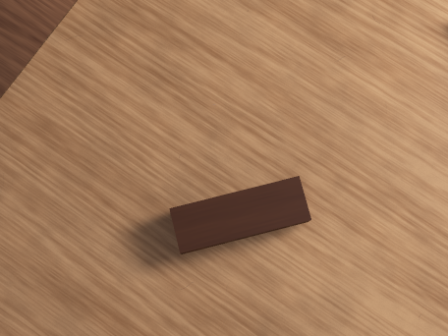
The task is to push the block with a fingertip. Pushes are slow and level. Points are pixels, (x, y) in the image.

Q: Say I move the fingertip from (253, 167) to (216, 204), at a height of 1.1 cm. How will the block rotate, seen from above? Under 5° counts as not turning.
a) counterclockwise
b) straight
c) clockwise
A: a
